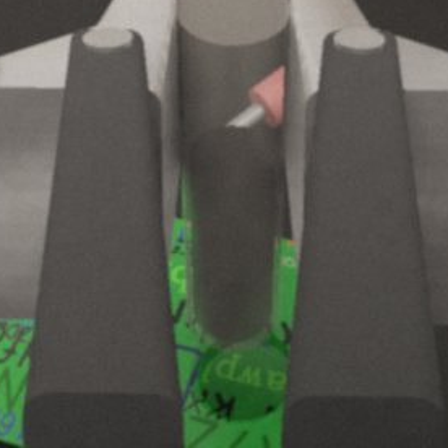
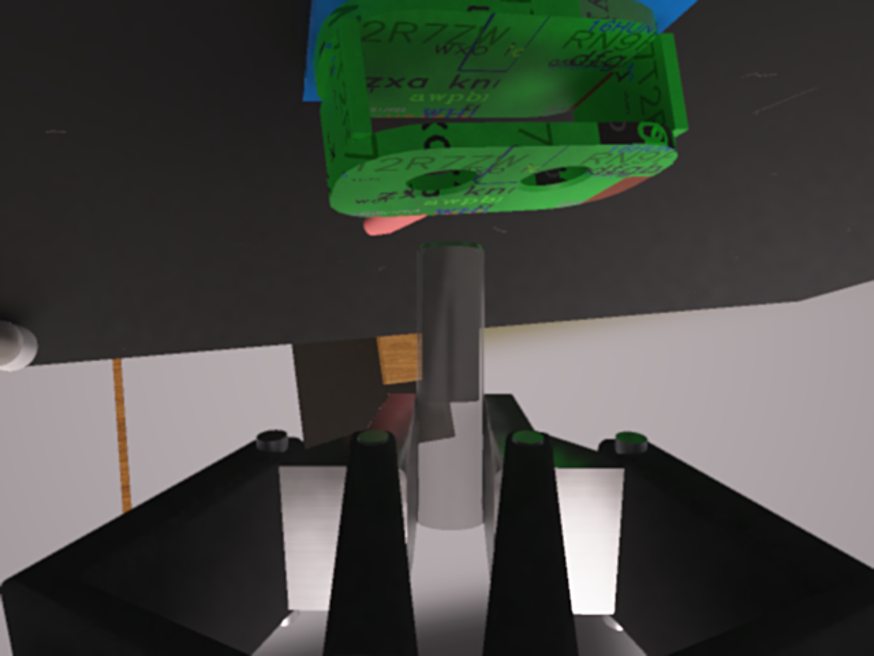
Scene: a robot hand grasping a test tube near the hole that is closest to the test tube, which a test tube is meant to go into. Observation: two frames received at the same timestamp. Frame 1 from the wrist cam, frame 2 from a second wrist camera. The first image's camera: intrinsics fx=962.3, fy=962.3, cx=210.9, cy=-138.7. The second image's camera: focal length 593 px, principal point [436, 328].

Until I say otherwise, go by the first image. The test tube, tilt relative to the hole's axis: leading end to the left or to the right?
left
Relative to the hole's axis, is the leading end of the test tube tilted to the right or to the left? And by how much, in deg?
left, 8 degrees
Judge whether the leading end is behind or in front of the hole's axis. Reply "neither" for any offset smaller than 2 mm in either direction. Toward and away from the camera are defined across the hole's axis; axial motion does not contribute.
neither
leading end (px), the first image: [232, 313]
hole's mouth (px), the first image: [244, 368]
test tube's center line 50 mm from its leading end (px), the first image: [233, 23]
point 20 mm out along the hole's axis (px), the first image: [225, 277]
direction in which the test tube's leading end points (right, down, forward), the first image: [0.01, 0.88, 0.48]
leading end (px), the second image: [450, 246]
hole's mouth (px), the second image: [441, 183]
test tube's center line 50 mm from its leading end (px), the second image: [450, 509]
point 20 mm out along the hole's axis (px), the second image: [455, 285]
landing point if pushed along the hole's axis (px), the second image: [442, 183]
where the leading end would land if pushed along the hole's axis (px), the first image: [244, 368]
